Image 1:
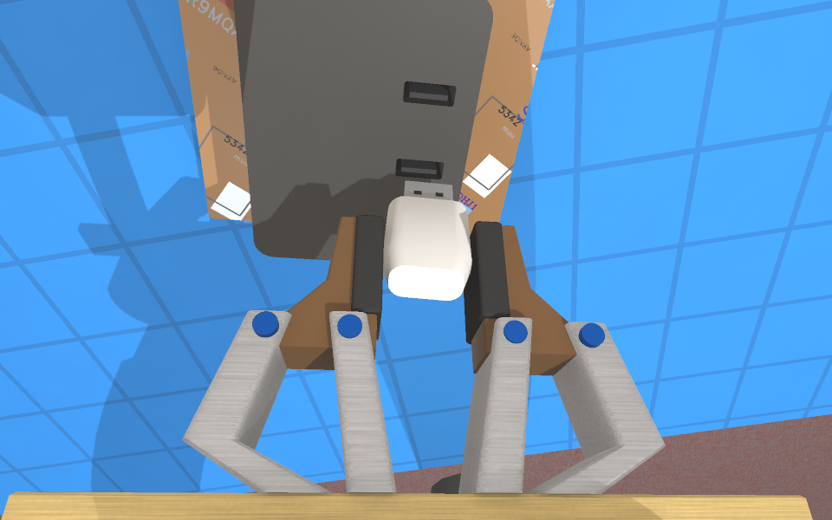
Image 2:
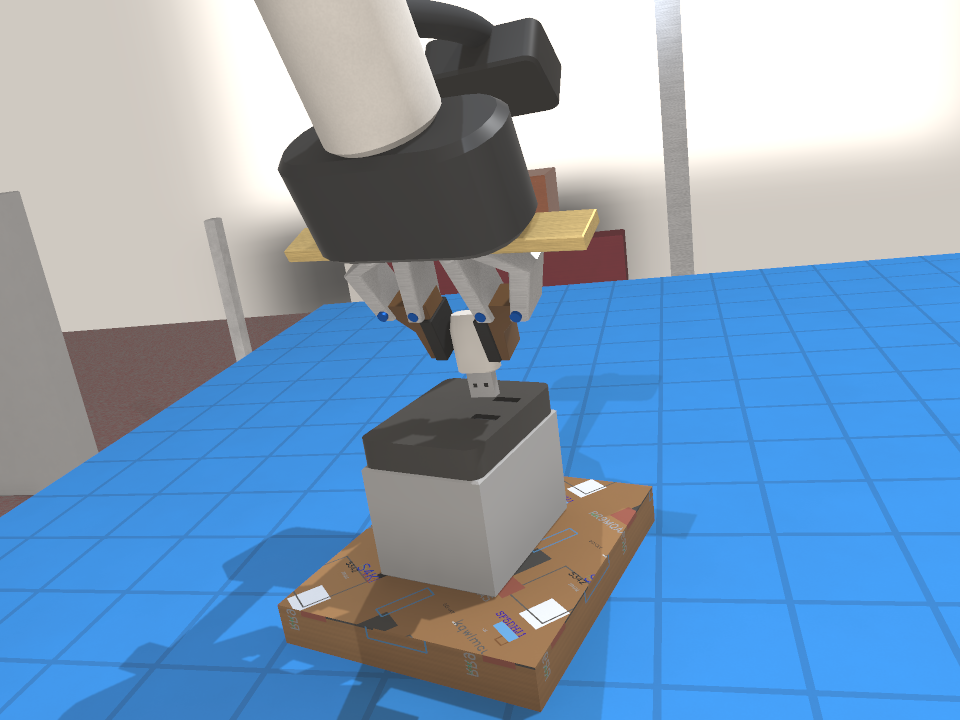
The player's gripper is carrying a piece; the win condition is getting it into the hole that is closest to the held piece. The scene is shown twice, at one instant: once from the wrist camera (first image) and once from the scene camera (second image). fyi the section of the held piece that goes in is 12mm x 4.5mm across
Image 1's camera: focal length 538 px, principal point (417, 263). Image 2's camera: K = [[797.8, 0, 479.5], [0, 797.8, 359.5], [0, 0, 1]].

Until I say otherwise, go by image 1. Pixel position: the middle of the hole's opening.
(419, 169)
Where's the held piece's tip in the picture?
(427, 189)
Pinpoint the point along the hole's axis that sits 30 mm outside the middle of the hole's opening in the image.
(426, 232)
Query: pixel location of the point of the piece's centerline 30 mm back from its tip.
(426, 261)
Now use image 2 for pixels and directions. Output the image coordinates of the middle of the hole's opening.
(485, 417)
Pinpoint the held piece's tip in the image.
(485, 395)
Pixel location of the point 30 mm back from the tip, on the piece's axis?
(471, 328)
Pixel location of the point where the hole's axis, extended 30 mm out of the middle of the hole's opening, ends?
(476, 351)
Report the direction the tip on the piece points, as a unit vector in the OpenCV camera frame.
[0.19, 0.94, 0.26]
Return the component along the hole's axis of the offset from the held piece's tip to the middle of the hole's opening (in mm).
10.2 mm
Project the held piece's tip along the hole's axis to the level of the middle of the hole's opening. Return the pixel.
(488, 417)
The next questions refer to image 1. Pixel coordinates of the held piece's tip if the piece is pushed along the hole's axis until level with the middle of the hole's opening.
(425, 170)
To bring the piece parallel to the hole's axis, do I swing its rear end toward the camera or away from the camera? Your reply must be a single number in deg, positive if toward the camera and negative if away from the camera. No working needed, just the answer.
-1
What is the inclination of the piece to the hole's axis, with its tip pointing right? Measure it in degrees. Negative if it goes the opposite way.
4
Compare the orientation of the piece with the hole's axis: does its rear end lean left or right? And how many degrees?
left, 4°
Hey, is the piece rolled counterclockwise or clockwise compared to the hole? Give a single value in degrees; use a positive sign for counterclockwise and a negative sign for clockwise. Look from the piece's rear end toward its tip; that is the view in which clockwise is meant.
1
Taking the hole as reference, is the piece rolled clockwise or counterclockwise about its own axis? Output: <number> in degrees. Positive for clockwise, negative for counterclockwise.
-1
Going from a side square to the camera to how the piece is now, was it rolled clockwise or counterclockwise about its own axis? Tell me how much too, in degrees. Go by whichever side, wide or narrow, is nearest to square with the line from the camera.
clockwise, 5°
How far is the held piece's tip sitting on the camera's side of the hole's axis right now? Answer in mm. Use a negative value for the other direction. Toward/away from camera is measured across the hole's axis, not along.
-0.7
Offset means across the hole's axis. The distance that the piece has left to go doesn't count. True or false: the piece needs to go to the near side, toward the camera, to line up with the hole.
True
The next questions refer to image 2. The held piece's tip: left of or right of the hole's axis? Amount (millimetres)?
right, 1.3 mm
